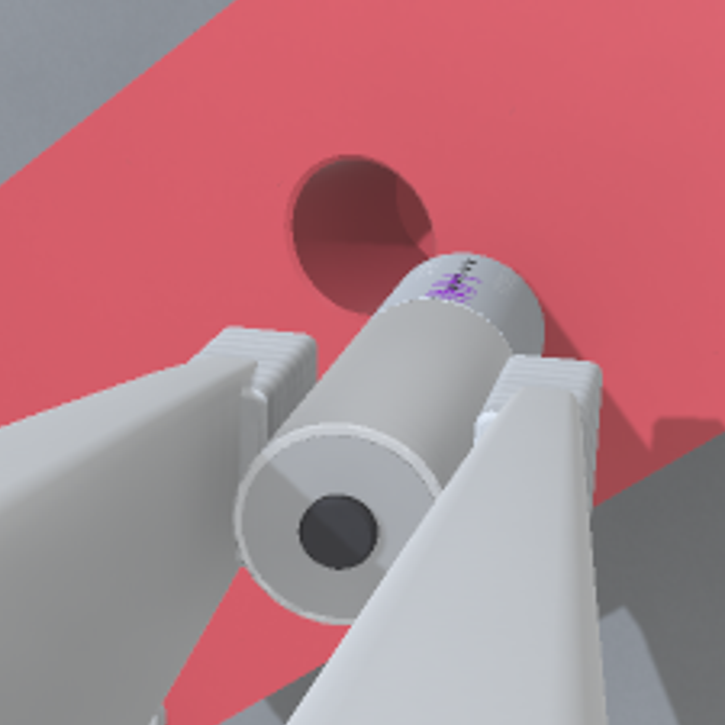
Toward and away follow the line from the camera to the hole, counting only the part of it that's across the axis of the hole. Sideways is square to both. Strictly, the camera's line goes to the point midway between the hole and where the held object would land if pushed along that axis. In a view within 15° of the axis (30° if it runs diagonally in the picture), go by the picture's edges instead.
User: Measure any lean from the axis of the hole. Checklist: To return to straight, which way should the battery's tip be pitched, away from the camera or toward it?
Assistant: The tip should be pitched 16.2° toward the camera.
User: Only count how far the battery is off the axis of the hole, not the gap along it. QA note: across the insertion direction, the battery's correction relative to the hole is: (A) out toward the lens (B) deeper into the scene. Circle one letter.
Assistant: B
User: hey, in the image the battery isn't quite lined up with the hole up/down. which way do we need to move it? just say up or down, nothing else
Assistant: up
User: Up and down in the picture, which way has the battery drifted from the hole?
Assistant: Down
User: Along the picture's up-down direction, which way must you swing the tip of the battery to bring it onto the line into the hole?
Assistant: Downward
